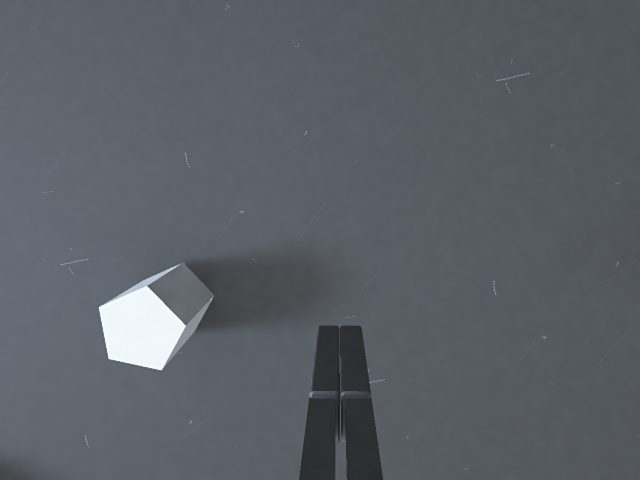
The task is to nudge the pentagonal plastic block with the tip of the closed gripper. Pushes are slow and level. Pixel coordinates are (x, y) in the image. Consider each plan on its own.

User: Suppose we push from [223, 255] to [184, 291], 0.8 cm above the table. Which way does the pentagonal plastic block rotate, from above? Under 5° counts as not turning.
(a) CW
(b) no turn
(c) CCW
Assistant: b

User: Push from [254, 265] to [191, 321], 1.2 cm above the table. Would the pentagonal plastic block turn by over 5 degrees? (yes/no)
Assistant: yes

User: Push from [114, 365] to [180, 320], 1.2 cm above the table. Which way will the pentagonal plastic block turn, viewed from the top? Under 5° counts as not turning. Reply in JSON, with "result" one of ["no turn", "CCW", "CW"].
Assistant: {"result": "CCW"}

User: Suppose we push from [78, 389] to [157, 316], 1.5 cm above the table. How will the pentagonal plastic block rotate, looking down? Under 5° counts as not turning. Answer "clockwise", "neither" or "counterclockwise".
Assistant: neither
